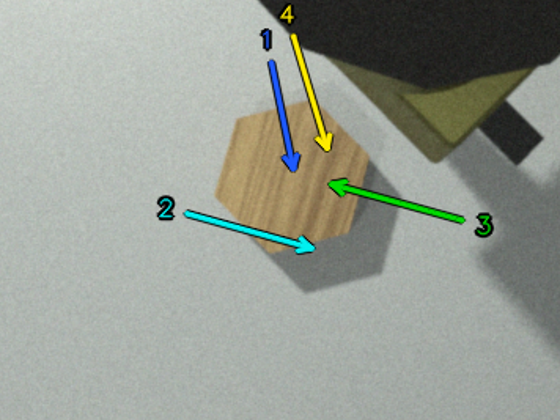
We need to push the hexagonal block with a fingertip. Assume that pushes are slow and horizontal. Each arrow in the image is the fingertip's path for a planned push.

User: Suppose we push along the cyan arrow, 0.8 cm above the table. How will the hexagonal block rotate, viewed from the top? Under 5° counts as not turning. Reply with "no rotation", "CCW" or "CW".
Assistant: CCW
